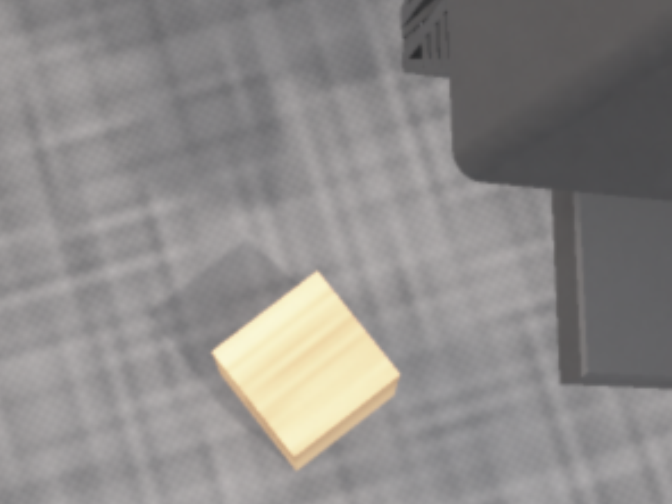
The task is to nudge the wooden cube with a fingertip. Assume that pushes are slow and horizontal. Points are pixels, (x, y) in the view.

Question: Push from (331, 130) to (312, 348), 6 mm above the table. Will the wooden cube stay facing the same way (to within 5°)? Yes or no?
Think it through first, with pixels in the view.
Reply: In the view, it goes mostly down.
The center of mass is at (306, 374). Projected to the push's height, it's at (306, 379).
The push's line passes through the center of mass.
Pushing down, through the center of mass, slides it with almost no turn.
Answer: Yes
